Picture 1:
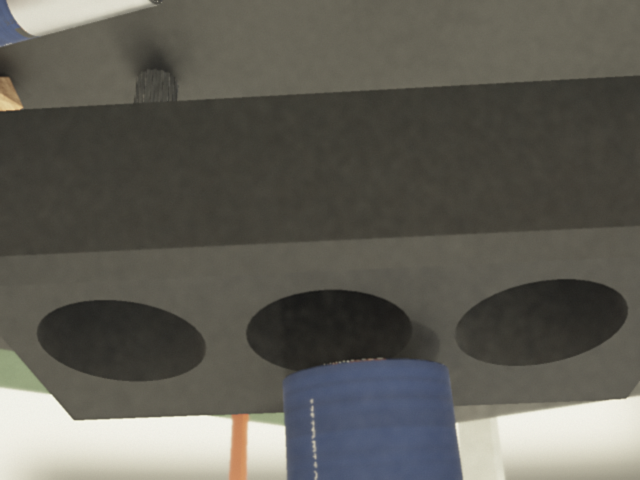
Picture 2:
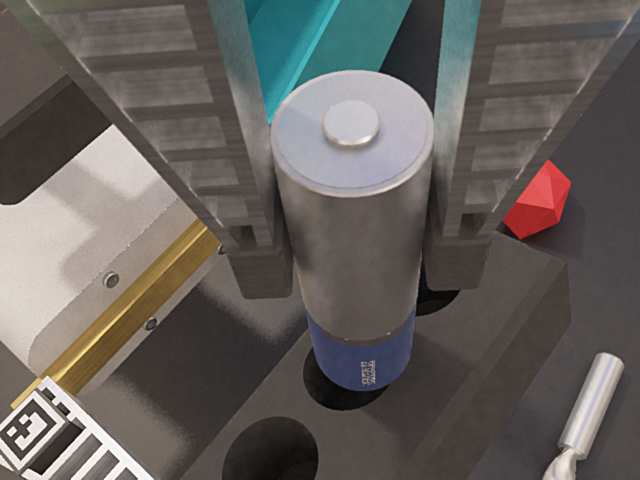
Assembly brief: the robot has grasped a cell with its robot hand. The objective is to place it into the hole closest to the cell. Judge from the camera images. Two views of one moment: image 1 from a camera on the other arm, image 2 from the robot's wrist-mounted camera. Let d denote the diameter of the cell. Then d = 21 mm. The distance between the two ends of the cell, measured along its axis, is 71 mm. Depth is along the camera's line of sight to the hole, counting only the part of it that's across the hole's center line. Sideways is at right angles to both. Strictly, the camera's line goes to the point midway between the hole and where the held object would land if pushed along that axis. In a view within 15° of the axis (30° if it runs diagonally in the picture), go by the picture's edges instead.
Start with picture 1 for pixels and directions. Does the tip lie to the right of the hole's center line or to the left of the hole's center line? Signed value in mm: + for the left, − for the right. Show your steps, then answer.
Tip at (364, 374), hole at (329, 335)
Gap along the axis ≈ 4.6 mm
Pushed straight in, it lands at (362, 342)
Its miss has a component of 32.8 px to the right
Scale that way ≈ 7.69 px/mm
Offset = 32.8 / 7.69 = 4.3 mm
So: -4.3
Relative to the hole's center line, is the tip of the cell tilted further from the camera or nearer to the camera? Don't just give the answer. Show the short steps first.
If it were straight, the cell would be seen about 64° from end-on
It's seen about 80° from end-on
Its tail end leans 80 - 64 = 16° further from the camera, so its tip points nearer to the camera
So: Nearer
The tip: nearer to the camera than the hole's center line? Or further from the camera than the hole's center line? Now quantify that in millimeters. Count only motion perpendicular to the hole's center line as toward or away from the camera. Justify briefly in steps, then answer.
Picture 1: tip at (364, 374), hole at (329, 335)
Picture 2: tip at (362, 344), hole at (348, 365)
Let g be the gap along the axis, d the offset away from picture 1's camera, and s the offset to the right in picture 1
s ≈ 4.3 mm
In picture 1 it looks 5.0 mm out along the axis: 0.87 g + 0.5 d - 0.01 s = 5.0
In picture 2 it looks 2.4 mm out along the axis: 0.55 g - 0.75 d + 0.35 s = 2.4
Solving: g = 4.6 mm, d = 2.2 mm
So: Further, 2.2 mm
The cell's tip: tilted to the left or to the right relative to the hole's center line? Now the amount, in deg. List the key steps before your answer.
Tip at (364, 374)
10 mm back along its center line: (372, 456)
If it were straight, that would be at (369, 451)
The difference has a component of 2.4 px to the right
At about 8.38 px/mm, that's 2.4 / 8.38 = 0.3 mm
Its tail end leans asin(0.3 / 10) = 2° that way, so its tip points to the left
So: Left, 2°
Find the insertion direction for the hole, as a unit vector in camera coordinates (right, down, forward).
[-0.02, -0.79, 0.62]
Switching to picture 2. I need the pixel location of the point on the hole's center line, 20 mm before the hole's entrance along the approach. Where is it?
(320, 316)
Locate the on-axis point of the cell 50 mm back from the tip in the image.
(355, 215)
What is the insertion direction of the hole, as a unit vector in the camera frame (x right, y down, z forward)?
[0.31, 0.63, 0.71]
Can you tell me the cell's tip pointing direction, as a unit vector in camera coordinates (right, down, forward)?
[0.08, 0.53, 0.85]
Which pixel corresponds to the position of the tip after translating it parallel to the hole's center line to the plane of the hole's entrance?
(367, 355)
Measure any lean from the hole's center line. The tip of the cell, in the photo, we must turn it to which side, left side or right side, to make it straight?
right
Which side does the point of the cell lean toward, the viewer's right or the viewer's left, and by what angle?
The viewer's left, 9°
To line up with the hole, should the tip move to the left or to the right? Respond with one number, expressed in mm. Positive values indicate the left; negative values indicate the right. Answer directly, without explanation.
4.8
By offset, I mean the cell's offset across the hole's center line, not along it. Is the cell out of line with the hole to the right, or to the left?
right
